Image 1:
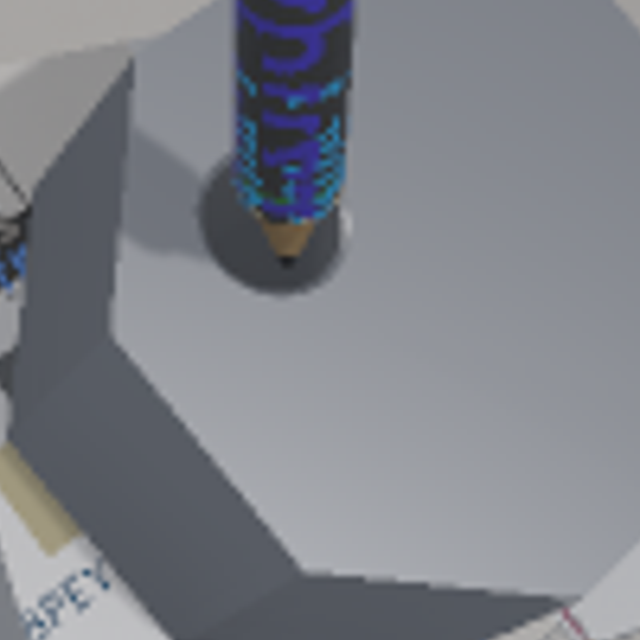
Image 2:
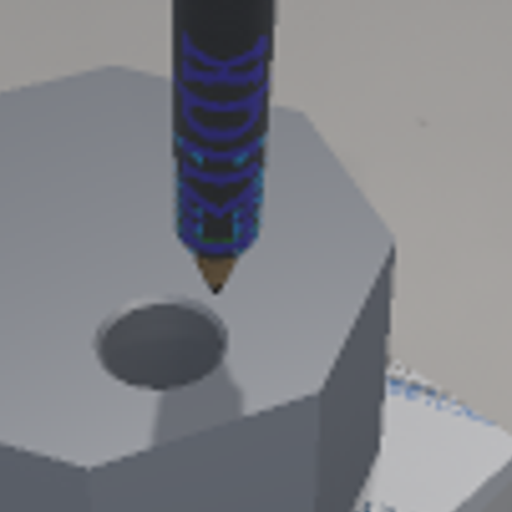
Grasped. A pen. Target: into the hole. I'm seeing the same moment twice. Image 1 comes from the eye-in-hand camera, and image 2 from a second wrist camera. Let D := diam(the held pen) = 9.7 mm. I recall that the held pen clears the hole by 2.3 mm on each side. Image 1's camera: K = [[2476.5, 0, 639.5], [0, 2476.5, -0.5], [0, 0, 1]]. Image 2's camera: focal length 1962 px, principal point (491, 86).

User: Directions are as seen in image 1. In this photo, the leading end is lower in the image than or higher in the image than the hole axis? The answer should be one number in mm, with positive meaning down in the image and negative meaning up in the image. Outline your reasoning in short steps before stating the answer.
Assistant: Leading end at (287, 263), hole at (275, 218)
Gap along the axis ≈ 6.2 mm
Pushed straight in, it lands at (266, 282)
Its miss has a component of 65.4 px down in the image
Scale that way ≈ 9.67 px/mm
Offset = 65.4 / 9.67 = 6.8 mm
Answer: 6.8
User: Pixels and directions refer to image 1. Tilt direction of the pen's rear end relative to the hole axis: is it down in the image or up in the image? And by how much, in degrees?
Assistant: 7° up
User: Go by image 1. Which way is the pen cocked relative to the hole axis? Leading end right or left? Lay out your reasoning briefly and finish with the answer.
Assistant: Leading end at (287, 263)
30 mm back along its center line: (291, 107)
If it were straight, that would be at (403, 157)
The difference has a component of 108.5 px left
At about 11.22 px/mm, that's 108.5 / 11.22 = 9.7 mm
Its rear end leans asin(9.7 / 30) = 19° that way, so its leading end points right
Answer: Right
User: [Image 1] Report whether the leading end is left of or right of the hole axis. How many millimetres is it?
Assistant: 0.5 mm left
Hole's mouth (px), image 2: (161, 341)
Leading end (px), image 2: (215, 291)
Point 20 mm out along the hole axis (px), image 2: (158, 217)
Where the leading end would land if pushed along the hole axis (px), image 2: (215, 327)
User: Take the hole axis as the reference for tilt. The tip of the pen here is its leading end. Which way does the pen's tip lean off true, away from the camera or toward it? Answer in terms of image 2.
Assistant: Away
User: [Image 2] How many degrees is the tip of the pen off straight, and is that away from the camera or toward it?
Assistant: 20°, away from the camera
